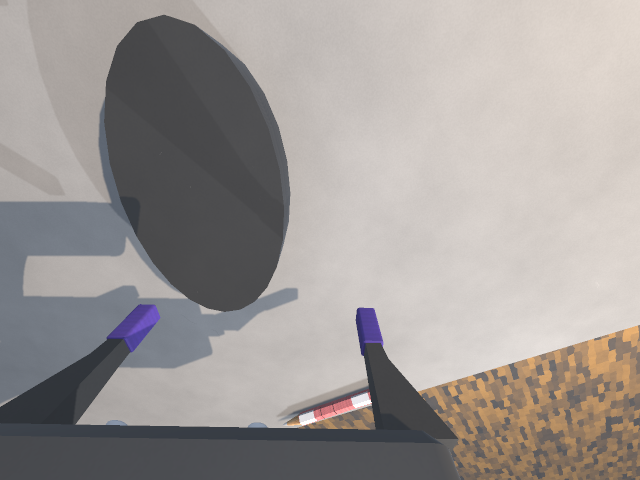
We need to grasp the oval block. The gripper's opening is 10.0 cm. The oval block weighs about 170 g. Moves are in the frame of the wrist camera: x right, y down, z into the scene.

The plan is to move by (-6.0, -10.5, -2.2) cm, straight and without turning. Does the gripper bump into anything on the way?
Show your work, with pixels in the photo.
Path of the gripper's tip: (257, 312) to (98, 74)
Height above the table: 4.0 cm to 1.1 cm
After 7.3 cm, a finger hits the oval block at (281, 192).
Answer: Yes
